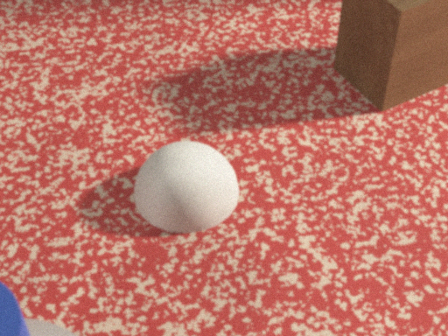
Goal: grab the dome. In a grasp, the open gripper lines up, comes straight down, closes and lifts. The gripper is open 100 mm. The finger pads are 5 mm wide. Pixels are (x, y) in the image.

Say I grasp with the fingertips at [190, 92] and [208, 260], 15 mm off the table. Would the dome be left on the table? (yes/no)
yes
